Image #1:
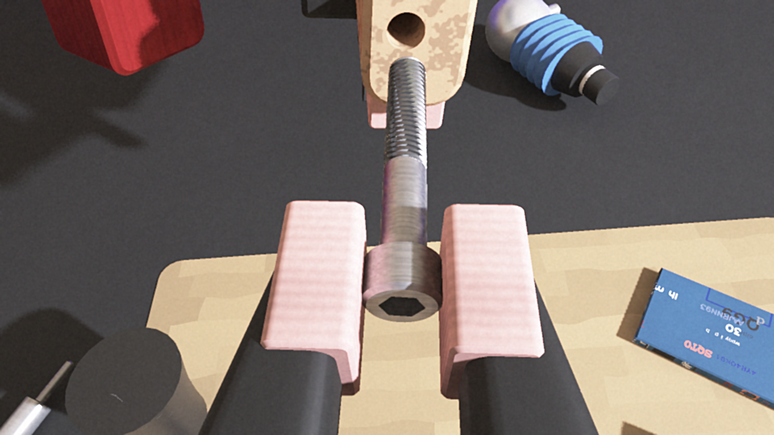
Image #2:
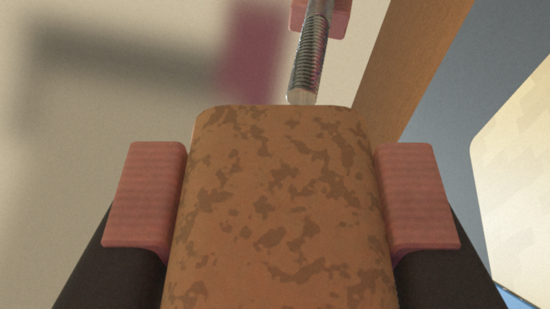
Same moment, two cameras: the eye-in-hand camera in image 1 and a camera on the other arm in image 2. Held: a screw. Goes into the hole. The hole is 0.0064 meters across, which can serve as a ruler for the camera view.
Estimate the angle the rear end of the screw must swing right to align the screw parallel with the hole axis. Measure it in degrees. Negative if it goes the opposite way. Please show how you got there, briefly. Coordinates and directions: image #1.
Tip at [407, 70]
30 mm back along its center line: [403, 224]
If it were straight, that would be at [432, 193]
The difference has a component of 35.8 px left
At about 8.27 px/mm, that's 35.8 / 8.27 = 4.3 mm
Its rear end leans asin(4.3 / 30) = 8° that way, so its tip points right
Final answer: +8
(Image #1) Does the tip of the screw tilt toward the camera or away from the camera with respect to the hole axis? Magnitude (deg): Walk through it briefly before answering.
If it were straight, the screw would be seen about 28° from end-on
It's seen about 38° from end-on
Its rear end leans 38 - 28 = 10° away from the camera, so its tip points toward the camera
Final answer: 10 degrees toward
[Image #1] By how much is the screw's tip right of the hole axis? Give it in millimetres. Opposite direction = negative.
-1.1
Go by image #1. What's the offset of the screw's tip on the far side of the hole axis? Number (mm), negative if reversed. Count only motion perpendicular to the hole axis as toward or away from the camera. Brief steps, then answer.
Image #1: tip at [407, 70], hole at [406, 31]
Image #2: tip at [300, 99], hole at [281, 126]
Let g be the gap along the axis, d the offset away from image #1's camera, and s the offset to the right in image #1
s ≈ -1.1 mm
In image #1 it looks 5.8 mm out along the axis: 0.42 g + 0.91 d + 0.01 s = 5.8
In image #2 it looks 5.1 mm out along the axis: 0.76 g - 0.18 d - 0.62 s = 5.1
Solving: g = 6.6 mm, d = 3.3 mm
Final answer: +3.3
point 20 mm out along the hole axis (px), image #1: [420, 94]
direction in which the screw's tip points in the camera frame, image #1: [0.04, -0.81, 0.59]
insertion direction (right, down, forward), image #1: [-0.07, -0.68, 0.73]
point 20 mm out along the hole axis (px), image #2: [281, 53]
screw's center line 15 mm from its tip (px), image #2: [312, 43]
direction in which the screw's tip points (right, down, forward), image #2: [-0.20, 0.85, -0.49]
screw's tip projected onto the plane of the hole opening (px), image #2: [301, 126]
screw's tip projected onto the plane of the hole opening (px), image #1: [403, 52]
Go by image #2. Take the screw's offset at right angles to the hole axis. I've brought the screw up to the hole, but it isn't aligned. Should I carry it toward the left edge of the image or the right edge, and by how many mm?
The left edge, 3.6 mm
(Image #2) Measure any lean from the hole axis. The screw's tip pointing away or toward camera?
away
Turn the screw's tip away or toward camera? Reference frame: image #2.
toward
